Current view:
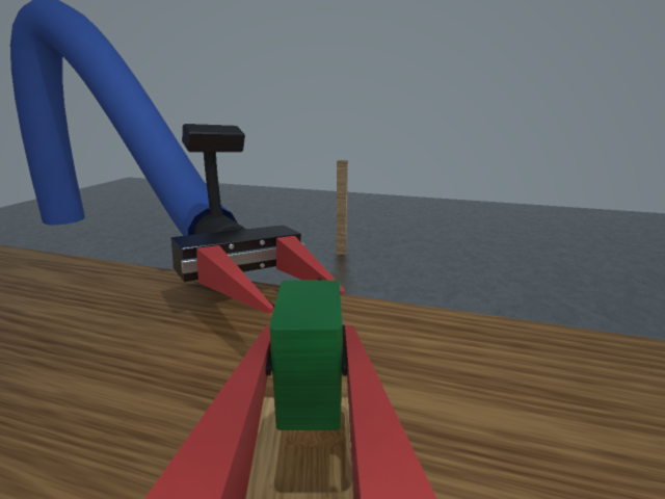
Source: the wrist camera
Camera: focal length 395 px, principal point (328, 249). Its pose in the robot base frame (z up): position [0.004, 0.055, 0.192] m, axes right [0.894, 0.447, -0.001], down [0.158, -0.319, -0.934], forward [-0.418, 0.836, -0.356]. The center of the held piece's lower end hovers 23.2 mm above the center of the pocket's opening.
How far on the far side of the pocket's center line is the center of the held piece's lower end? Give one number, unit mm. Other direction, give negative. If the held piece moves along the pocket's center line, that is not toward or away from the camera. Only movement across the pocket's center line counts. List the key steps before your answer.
Lower end at (310, 394), pocket at (312, 443)
Gap along the axis ≈ 23.2 mm
Pushed straight in, it lands at (311, 429)
Its miss has a component of 13.7 px to the far side
Scale that way ≈ 1.5 px/mm
Offset = 13.7 / 1.5 = 9.1 mm
Answer: 9.1

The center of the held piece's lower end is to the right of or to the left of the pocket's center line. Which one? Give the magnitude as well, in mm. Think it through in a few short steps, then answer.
Lower end at (310, 394), pocket at (312, 443)
Gap along the axis ≈ 23.2 mm
Pushed straight in, it lands at (311, 429)
Its miss has a component of 1.0 px left
Scale that way ≈ 1.89 px/mm
Offset = 1.0 / 1.89 = 0.5 mm
Answer: left, 0.5 mm

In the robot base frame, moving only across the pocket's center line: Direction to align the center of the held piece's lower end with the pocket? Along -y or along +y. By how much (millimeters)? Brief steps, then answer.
Move right ≈ 0.5 mm, along [0.87, 0.50, 0.00]
Move to the far side ≈ -9.1 mm, along [-0.50, 0.87, 0.00]
y: 0.5 × 0.5 + -9.1 × 0.87 = -7.7 mm
Answer: -y, 7.7 mm

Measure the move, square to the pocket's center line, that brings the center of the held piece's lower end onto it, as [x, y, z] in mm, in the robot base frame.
[5.0, -7.6, 0.0]

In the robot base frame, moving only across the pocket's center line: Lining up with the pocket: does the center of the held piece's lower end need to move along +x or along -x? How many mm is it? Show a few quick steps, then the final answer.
Move right ≈ 0.5 mm, along [0.87, 0.50, 0.00]
Move to the far side ≈ -9.1 mm, along [-0.50, 0.87, 0.00]
x: 0.5 × 0.87 + -9.1 × -0.5 = 5.0 mm
Answer: +x, 5.0 mm

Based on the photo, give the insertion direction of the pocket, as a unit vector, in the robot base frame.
[0.00, 0.00, -1.00]

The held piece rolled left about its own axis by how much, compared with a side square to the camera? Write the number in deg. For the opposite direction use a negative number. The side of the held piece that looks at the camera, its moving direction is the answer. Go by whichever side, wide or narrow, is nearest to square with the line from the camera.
3
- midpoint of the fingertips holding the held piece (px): (310, 328)
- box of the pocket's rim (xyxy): [272, 406, 348, 489]
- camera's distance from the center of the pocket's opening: 22.9 cm
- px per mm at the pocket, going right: 1.9
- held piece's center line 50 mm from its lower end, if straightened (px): (308, 310)
